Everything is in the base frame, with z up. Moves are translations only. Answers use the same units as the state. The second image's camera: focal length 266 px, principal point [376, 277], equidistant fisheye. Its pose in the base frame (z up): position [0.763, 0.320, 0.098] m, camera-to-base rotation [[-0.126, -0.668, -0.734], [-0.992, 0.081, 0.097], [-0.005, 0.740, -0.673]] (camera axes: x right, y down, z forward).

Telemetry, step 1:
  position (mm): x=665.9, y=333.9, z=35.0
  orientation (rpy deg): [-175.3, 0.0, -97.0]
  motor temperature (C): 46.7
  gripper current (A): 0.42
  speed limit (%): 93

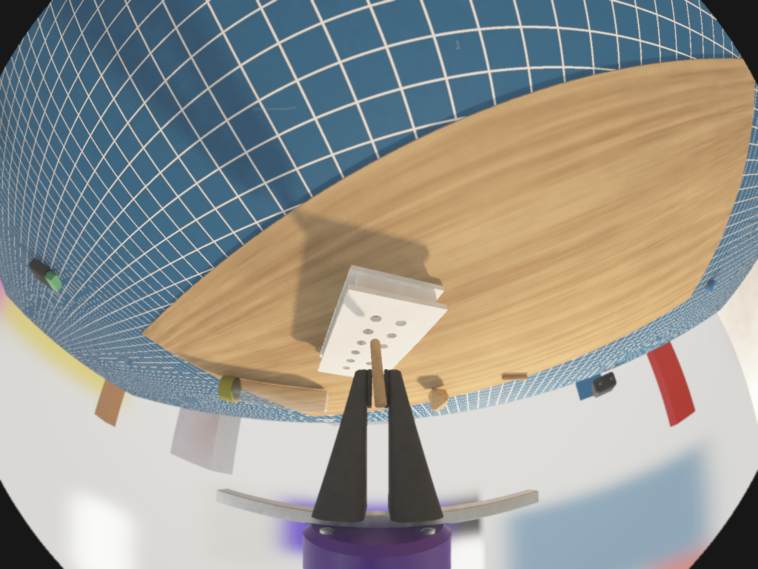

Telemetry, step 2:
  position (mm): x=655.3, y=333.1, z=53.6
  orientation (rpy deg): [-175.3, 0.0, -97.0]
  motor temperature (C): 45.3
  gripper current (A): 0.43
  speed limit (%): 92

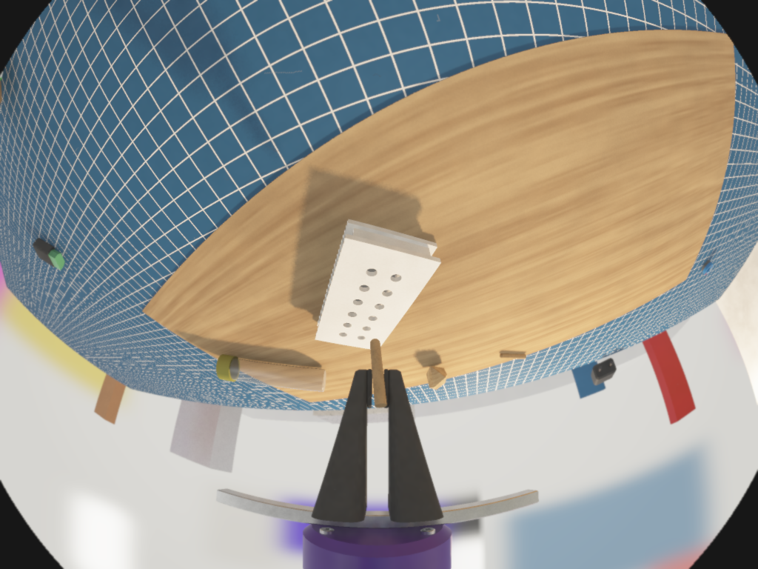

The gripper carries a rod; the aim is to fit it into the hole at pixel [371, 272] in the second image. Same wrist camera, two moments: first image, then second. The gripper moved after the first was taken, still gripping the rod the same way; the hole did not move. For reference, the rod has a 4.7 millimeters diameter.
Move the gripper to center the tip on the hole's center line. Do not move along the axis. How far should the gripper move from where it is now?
x=19.4, y=-0.9, z=0.0

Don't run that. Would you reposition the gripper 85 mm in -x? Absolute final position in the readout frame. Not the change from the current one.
x=570.3, y=333.1, z=53.6
